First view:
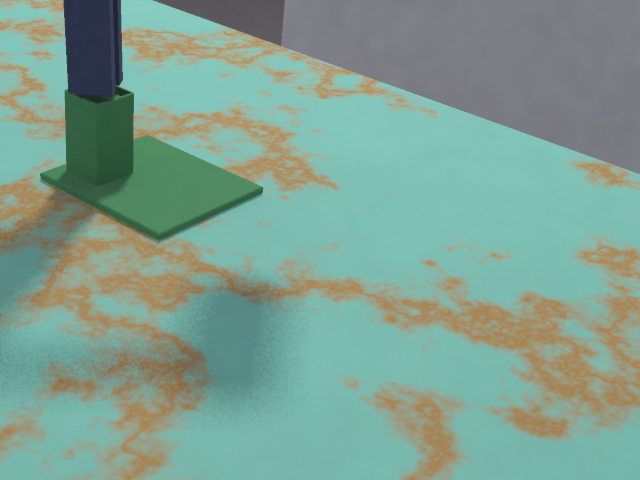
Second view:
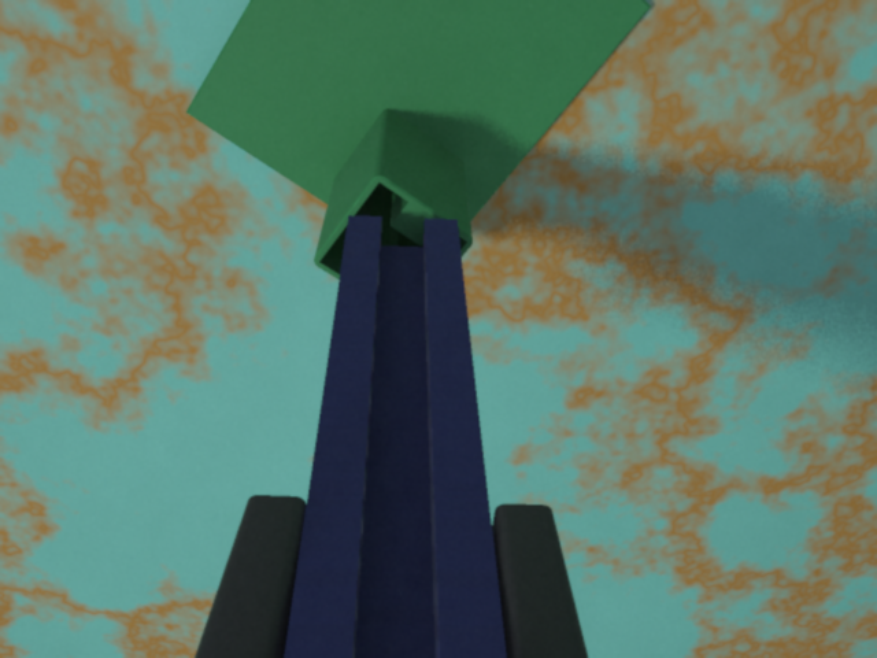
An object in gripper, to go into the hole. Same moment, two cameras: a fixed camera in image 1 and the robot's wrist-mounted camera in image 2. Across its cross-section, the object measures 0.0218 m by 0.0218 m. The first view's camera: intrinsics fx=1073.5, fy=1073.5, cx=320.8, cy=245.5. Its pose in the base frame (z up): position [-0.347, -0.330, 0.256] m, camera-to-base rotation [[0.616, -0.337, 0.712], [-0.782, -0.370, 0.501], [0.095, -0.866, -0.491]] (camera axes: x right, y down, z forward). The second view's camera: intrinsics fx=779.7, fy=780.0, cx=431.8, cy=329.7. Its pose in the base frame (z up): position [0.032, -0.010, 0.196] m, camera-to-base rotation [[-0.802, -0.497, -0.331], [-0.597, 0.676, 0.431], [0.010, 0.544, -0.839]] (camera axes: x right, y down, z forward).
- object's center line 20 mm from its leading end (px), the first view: (94, 49)

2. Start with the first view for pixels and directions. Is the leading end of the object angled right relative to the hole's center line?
yes

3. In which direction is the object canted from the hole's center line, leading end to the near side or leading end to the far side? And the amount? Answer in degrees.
far side, 1 degree
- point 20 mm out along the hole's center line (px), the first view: (99, 53)
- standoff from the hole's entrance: 0.25 cm
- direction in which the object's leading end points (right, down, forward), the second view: [-0.02, -0.56, 0.82]
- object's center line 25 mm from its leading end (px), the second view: (400, 330)
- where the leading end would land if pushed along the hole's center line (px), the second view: (401, 257)
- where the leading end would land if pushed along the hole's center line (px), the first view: (96, 92)
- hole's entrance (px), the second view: (392, 252)

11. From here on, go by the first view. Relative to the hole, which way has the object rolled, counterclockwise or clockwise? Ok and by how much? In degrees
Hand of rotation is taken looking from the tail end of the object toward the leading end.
counterclockwise, 34 degrees

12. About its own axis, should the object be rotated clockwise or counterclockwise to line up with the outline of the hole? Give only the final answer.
clockwise
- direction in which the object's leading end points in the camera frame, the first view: [-0.07, 0.86, 0.50]
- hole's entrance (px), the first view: (99, 91)
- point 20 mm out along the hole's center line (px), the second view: (389, 300)
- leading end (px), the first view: (96, 87)
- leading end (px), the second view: (401, 262)

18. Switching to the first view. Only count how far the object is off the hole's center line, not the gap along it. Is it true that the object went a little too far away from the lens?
No

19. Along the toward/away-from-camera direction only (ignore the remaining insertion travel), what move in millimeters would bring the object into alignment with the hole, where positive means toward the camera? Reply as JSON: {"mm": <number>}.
{"mm": -1.6}

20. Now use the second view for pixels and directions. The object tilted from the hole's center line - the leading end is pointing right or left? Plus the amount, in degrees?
left, 1 degree

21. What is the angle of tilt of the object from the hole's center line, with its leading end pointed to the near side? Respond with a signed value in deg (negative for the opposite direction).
1
